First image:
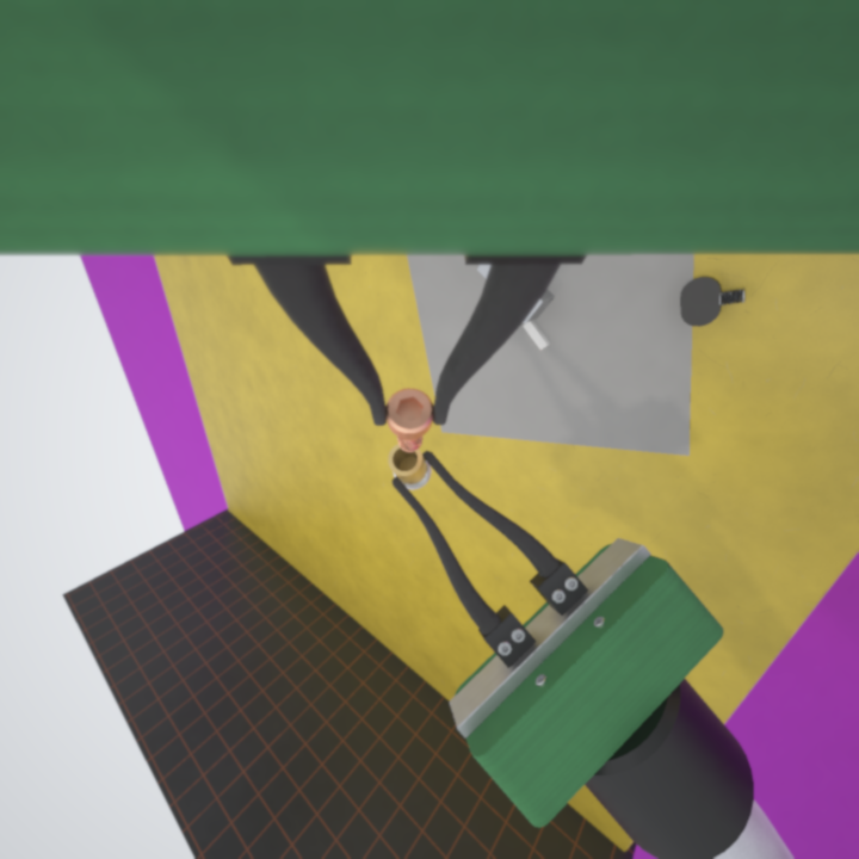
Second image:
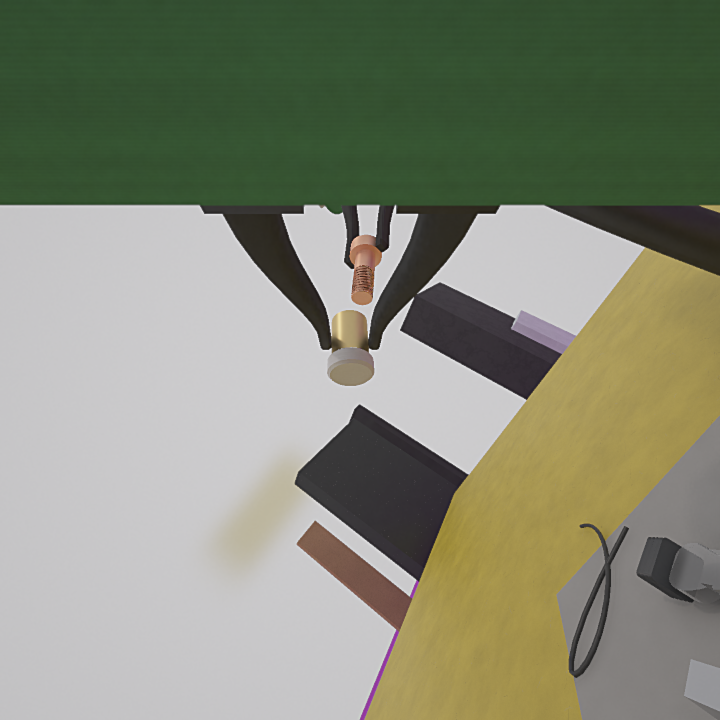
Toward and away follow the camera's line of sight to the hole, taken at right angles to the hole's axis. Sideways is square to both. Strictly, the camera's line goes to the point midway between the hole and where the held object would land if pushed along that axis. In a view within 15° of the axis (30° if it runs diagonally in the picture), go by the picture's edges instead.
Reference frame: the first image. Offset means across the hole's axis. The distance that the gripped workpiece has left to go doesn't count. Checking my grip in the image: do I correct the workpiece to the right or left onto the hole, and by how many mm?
Left, 5.6 mm

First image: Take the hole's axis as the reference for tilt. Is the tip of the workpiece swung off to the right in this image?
No.

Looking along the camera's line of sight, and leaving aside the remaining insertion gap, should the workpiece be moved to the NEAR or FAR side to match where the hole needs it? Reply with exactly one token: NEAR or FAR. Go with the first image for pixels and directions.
NEAR
